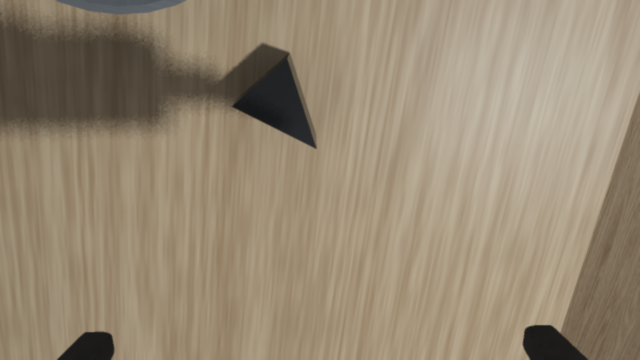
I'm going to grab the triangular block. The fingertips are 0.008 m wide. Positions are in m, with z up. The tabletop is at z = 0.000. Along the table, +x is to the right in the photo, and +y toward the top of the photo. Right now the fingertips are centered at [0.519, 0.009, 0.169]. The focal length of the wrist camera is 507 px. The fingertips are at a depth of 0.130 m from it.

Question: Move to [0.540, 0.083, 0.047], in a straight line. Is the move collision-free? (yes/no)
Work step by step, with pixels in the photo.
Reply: Path of the gripper's tip: [319, 340] to [366, 17]
Height above the table: 0.169 m to 0.047 m
Nothing is in the way.
Answer: yes

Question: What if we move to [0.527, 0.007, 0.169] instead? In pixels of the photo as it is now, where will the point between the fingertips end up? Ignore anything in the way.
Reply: [350, 347]

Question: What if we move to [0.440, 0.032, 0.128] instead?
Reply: [68, 197]

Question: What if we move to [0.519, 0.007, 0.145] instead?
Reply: [318, 295]

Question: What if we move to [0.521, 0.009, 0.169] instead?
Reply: [327, 340]
